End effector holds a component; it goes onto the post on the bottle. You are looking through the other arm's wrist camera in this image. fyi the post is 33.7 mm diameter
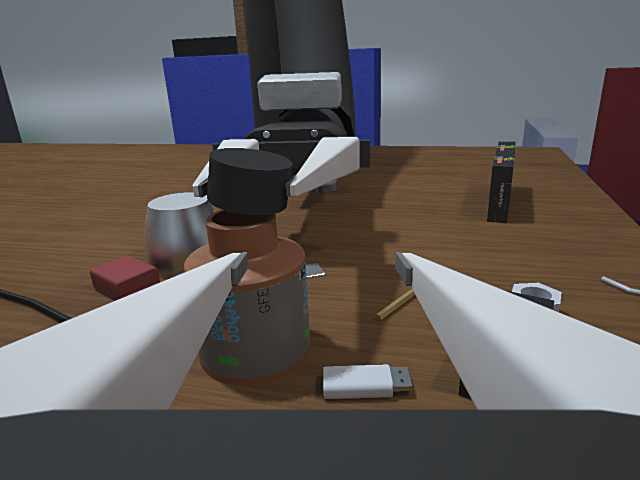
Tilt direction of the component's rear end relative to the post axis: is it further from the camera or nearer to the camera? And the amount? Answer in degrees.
nearer, 2.9°
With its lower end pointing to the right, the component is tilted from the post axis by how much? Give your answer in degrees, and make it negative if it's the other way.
-10.7
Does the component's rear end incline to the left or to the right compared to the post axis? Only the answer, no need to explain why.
right
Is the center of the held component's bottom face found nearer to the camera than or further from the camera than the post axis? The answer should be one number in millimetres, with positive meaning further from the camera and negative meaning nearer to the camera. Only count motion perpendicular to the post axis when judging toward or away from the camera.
+1.8
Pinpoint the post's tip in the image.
x=240, y=216
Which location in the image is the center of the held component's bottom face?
x=247, y=201
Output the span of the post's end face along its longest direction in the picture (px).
67 px
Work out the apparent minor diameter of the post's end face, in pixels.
21 px
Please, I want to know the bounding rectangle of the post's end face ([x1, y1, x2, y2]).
[206, 205, 274, 228]
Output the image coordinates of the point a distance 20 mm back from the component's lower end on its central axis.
x=251, y=160
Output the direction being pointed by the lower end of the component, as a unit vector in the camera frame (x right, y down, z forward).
[-0.15, 0.91, 0.39]
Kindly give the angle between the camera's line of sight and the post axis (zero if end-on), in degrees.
71.5°
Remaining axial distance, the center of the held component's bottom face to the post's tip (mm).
6.7 mm
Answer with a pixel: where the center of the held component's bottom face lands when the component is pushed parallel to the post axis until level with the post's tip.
x=248, y=214
